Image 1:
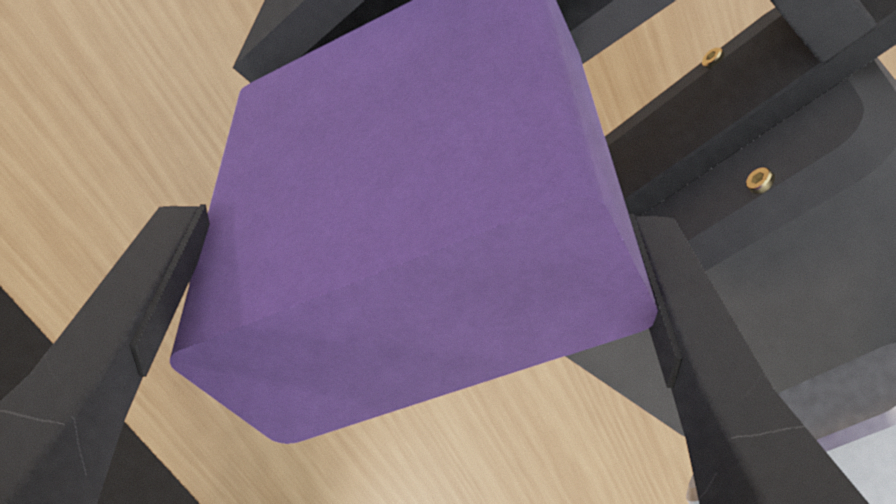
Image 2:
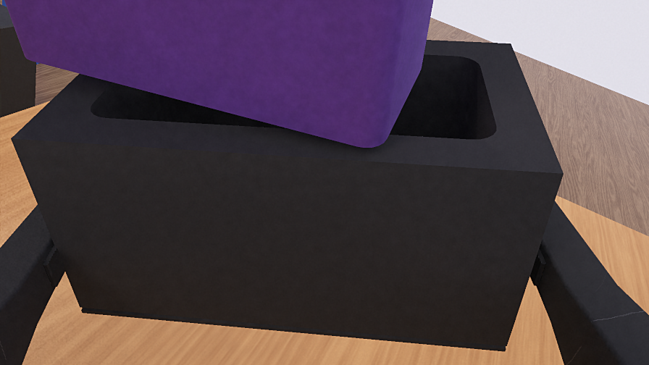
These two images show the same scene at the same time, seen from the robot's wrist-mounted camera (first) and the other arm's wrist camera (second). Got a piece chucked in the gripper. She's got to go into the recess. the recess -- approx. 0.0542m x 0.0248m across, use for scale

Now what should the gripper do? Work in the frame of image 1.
Tilt the piece's rear end 5 degrees to the left, pivoting on its leading end. Roll it 14 degrees anticlockwise, as seen from its rear end. Shift the piece 6.2 mm to the right and 8.1 mm toward the viewer. Then guide it straight in.
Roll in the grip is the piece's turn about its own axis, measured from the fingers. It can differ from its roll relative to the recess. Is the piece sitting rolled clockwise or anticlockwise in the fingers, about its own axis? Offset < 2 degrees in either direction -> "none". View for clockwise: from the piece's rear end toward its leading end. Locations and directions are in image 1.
anticlockwise
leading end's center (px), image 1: (407, 79)
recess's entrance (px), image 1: (452, 28)
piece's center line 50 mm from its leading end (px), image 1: (410, 320)
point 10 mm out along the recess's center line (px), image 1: (450, 60)
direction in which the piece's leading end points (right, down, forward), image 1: [-0.04, -0.72, 0.69]
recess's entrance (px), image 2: (298, 83)
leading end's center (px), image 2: (225, 58)
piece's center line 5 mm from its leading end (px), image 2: (222, 25)
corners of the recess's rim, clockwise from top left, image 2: (149, 41), (477, 57), (500, 141), (80, 116)
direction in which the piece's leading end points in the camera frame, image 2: [-0.04, 0.74, 0.67]
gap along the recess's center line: 3.8 mm
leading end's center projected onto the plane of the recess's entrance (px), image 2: (228, 82)
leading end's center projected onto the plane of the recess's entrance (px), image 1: (409, 67)
